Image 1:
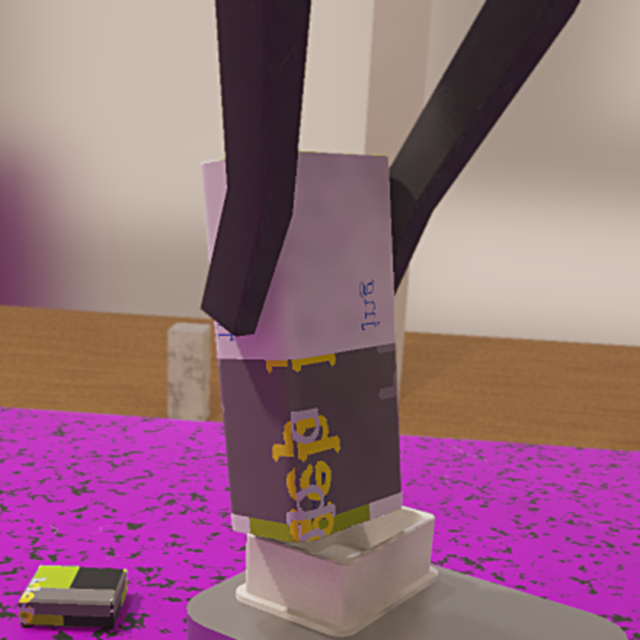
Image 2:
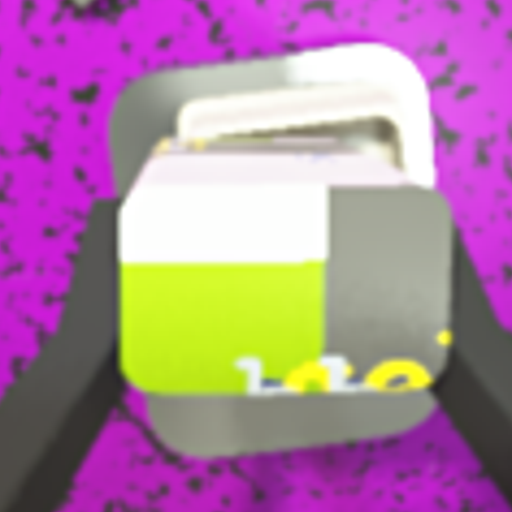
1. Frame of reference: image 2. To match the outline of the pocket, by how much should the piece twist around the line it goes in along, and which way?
Anticlockwise, 7°.
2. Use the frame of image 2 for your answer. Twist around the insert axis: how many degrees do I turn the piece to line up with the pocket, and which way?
7°, counterclockwise
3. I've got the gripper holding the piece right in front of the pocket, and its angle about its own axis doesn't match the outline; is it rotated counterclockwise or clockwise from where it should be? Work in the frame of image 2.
It's rotated 7° clockwise from where it should be.
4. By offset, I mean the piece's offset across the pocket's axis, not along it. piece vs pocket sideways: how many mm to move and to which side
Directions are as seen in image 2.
9.9 mm, right
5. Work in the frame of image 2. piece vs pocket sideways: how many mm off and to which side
9.9 mm, left
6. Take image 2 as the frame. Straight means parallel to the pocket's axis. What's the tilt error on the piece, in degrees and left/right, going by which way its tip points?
3° left
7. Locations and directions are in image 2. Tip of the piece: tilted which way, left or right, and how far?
3° to the left
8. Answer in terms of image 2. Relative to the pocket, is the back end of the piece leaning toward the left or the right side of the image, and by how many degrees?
Toward the right side, 3 degrees
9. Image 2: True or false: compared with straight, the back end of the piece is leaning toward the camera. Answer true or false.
true
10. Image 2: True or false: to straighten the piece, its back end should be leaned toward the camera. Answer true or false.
false
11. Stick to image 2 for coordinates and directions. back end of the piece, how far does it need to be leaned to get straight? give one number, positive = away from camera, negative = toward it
+9°
